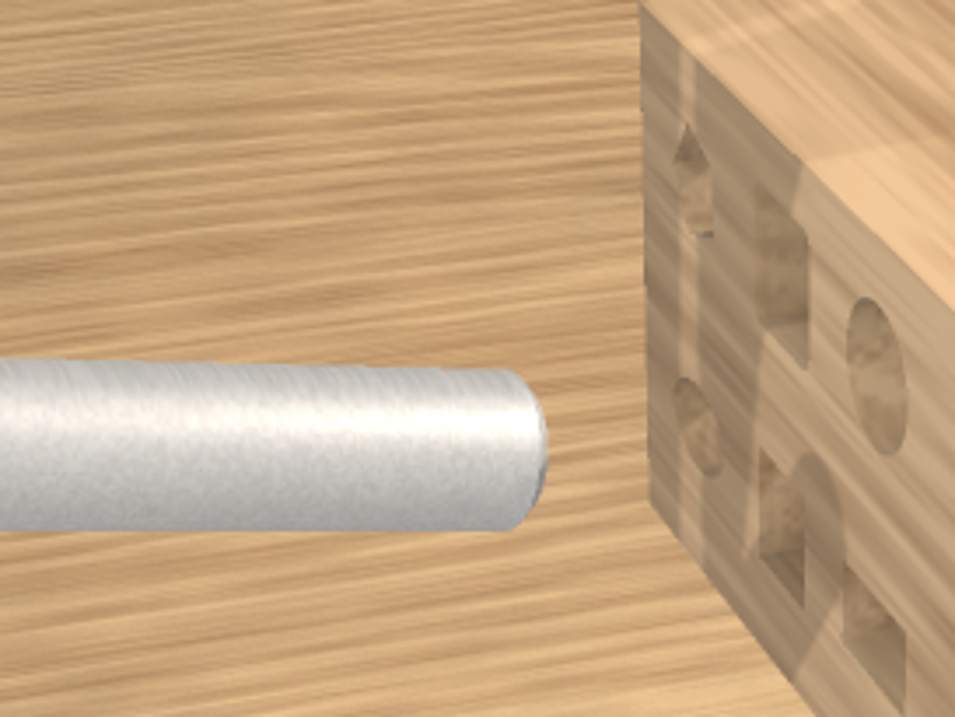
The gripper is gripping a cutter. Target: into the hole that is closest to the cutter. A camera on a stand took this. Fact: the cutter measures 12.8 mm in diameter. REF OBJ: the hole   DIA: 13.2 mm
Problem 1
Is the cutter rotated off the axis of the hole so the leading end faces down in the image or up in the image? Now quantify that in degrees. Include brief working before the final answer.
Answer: Leading end at (520, 450)
30 mm back along its center line: (154, 446)
If it were straight, that would be at (141, 513)
The difference has a component of 63.0 px up in the image
At about 13.26 px/mm, that's 63.0 / 13.26 = 4.8 mm
Its back end leans asin(4.8 / 30) = 9° that way, so its leading end points down in the image
So: 9° down

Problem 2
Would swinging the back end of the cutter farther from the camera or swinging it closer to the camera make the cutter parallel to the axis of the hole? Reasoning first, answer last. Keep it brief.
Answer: If it were straight, the cutter would be seen about 75° from end-on
It's seen about 65° from end-on
Its back end leans 75 - 65 = 10° closer to the camera, so its leading end points farther from the camera
So: Farther

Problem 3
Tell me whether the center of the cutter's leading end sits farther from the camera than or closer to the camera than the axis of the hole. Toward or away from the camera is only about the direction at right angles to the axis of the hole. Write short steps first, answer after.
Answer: Leading end at (520, 450), hole at (876, 377)
Gap along the axis ≈ 30.1 mm
Pushed straight in, it lands at (871, 392)
Its miss has a component of 7.5 px farther from the camera
Scale that way ≈ 4.23 px/mm
Offset = 7.5 / 4.23 = 1.8 mm
So: Farther

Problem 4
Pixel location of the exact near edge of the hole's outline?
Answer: (904, 372)

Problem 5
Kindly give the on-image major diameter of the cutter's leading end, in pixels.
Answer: 129

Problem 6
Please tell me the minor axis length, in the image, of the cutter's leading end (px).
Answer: 55

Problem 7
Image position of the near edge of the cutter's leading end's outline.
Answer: (548, 448)

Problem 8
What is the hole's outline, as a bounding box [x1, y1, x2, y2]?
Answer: [846, 297, 907, 456]

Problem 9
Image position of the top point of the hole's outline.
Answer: (863, 297)

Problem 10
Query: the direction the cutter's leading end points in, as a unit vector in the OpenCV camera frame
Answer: [0.83, -0.01, 0.55]

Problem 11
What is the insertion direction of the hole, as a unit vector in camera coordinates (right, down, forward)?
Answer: [0.91, -0.18, 0.39]
